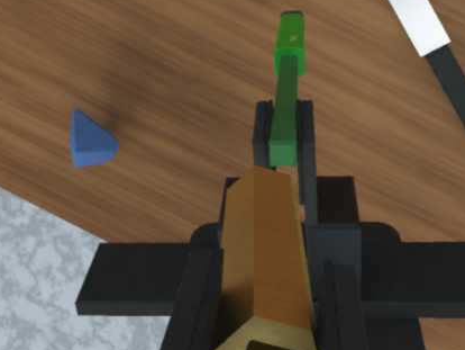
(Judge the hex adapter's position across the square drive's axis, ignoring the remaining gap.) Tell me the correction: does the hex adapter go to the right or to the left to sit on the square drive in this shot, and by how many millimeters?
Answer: To the right, 3 millimeters
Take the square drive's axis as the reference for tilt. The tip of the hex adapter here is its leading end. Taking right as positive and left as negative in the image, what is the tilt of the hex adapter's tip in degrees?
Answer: -5°
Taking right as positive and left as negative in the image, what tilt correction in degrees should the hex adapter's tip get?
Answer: 5°
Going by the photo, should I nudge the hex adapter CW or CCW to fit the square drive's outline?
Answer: Nudge it 19° CCW.
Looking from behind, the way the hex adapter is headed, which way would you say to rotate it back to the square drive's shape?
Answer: Counterclockwise.
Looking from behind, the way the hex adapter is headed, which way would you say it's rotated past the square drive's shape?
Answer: Clockwise.
